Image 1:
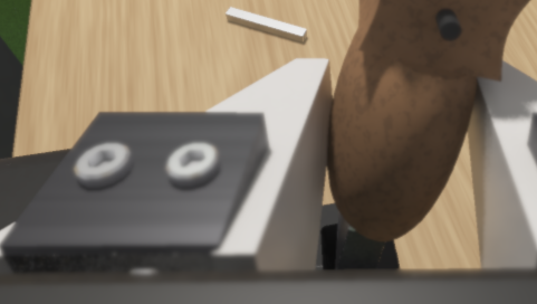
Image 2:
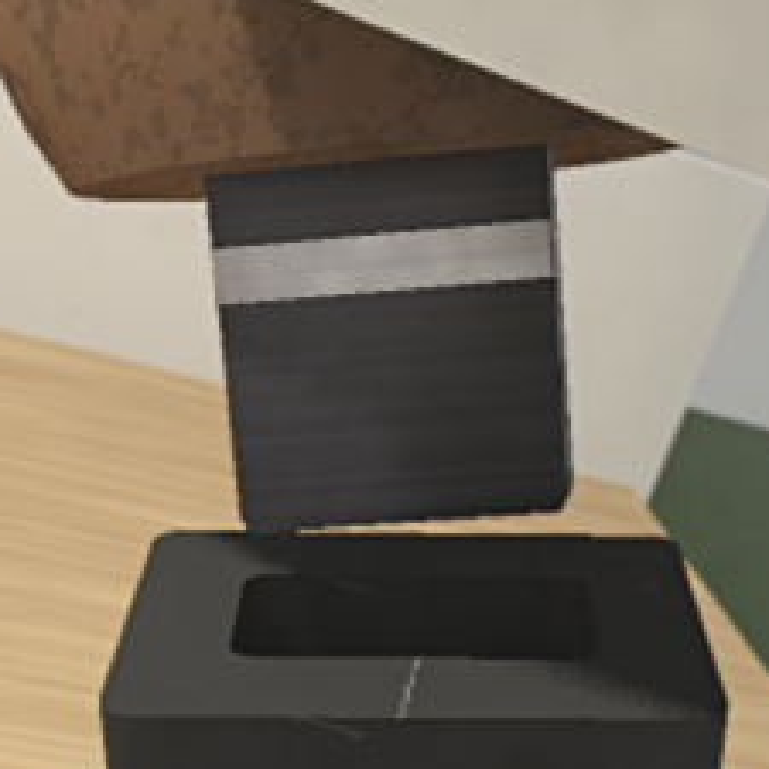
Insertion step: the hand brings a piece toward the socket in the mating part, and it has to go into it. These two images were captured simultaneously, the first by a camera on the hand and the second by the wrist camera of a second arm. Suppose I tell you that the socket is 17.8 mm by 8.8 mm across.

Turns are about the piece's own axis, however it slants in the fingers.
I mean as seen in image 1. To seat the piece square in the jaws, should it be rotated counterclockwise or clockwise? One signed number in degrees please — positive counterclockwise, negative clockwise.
-4

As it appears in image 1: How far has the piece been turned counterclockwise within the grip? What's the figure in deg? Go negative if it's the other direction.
+4

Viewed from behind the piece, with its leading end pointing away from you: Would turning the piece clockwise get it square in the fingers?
Yes

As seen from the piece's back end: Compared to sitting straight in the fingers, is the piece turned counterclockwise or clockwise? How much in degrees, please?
Counterclockwise, 4°

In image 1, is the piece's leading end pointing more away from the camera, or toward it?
Away
